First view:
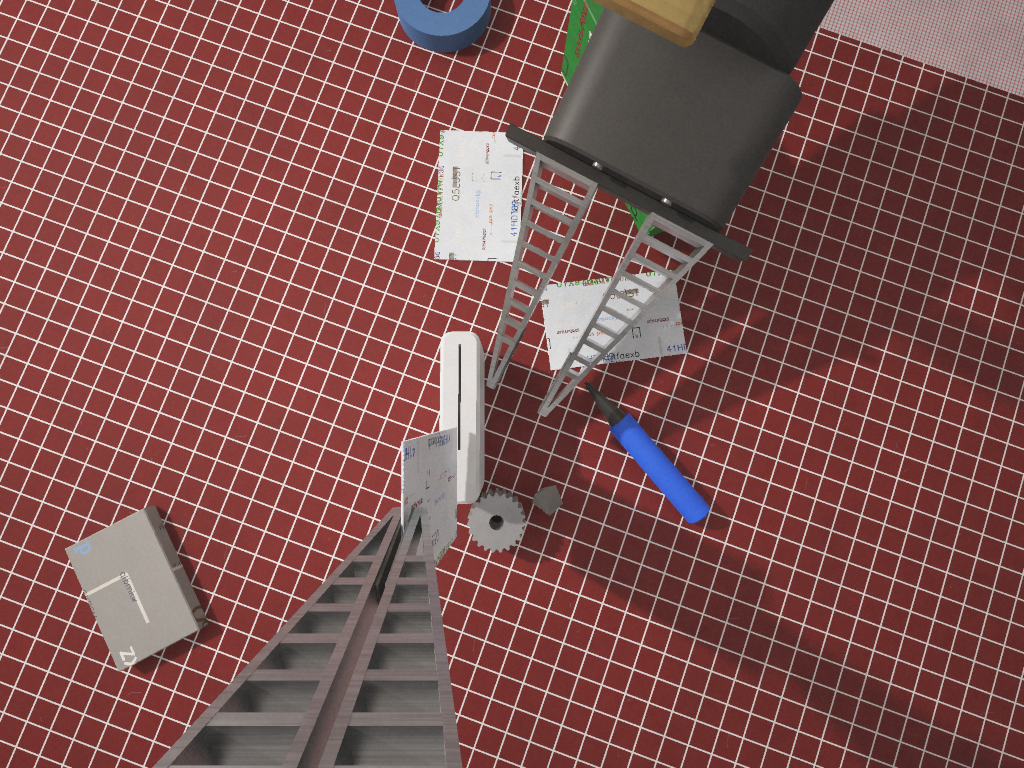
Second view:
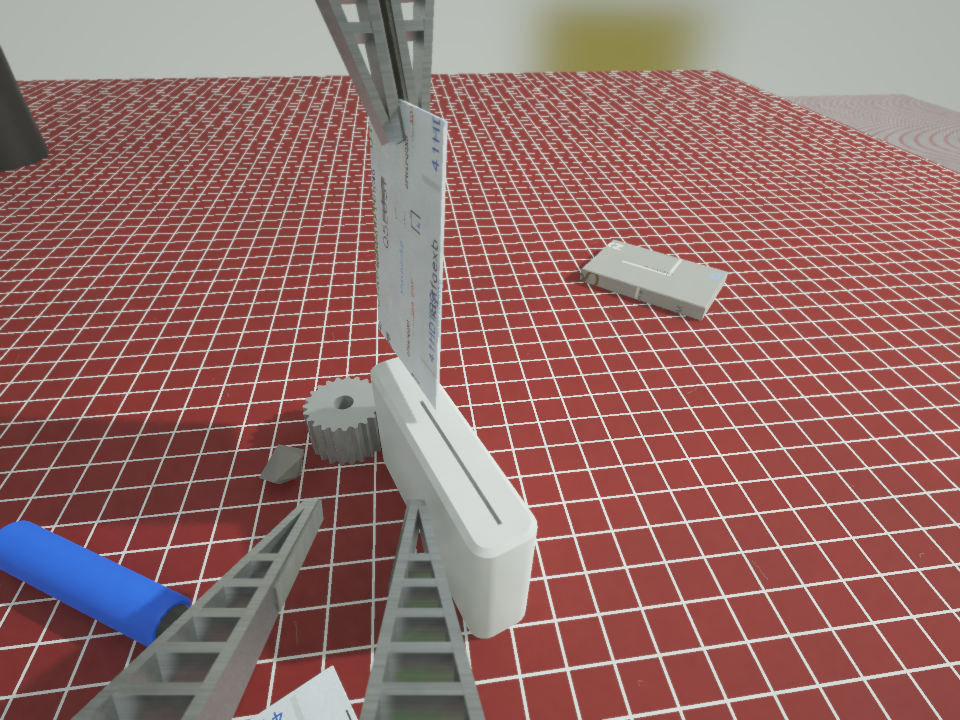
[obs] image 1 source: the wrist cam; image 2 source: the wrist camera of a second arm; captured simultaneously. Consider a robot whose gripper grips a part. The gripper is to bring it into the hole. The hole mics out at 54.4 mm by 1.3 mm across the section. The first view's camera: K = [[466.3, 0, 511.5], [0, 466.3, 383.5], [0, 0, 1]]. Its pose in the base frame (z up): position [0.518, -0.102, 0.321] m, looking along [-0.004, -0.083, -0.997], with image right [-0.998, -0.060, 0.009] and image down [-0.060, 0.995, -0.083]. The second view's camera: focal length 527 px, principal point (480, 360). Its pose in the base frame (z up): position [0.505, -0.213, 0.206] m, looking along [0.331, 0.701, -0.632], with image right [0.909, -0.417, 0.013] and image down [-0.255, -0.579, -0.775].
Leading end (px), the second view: (405, 365)

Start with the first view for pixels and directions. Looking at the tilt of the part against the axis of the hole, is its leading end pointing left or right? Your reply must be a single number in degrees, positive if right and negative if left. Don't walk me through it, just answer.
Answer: 5.0

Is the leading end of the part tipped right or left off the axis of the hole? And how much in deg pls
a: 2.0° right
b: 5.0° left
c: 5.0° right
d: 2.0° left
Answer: c

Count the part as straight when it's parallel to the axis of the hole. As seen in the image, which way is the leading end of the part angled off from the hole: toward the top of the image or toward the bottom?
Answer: top

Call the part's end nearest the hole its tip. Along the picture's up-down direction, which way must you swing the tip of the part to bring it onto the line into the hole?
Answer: Downward
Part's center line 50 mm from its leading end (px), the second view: (403, 231)
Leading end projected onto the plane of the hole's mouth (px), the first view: (457, 480)

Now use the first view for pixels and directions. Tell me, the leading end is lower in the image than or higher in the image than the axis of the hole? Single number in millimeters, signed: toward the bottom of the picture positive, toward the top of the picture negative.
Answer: 42

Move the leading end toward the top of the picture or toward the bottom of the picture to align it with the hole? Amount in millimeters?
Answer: Up, 42 mm
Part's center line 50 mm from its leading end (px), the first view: (431, 502)
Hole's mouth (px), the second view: (455, 455)

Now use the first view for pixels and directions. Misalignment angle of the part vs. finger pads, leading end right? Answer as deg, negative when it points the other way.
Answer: 4.5
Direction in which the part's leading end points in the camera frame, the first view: [0.08, 0.04, 1.00]
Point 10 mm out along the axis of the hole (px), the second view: (455, 433)
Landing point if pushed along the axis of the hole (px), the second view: (406, 374)
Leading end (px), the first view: (456, 481)
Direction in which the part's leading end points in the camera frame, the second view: [-0.07, 0.82, 0.57]
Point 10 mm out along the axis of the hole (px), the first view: (457, 395)
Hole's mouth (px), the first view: (459, 396)
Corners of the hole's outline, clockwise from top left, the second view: (420, 403), (423, 402), (500, 520), (496, 522)
